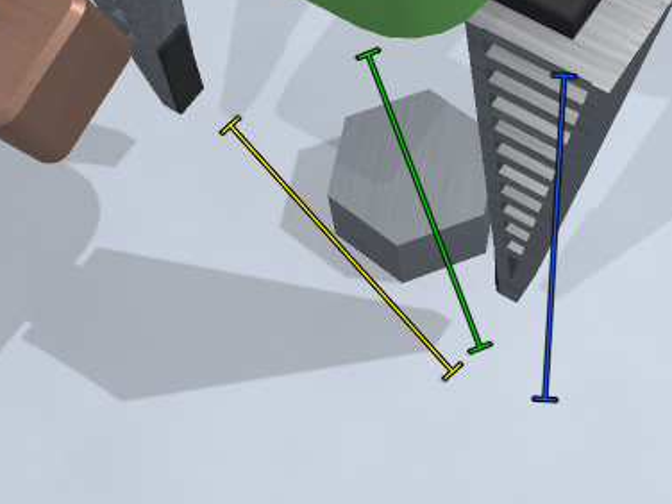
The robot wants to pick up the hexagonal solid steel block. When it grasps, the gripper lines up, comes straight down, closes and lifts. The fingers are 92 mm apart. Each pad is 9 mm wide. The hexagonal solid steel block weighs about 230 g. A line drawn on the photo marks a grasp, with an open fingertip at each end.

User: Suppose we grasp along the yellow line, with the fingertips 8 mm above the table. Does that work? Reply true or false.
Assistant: false
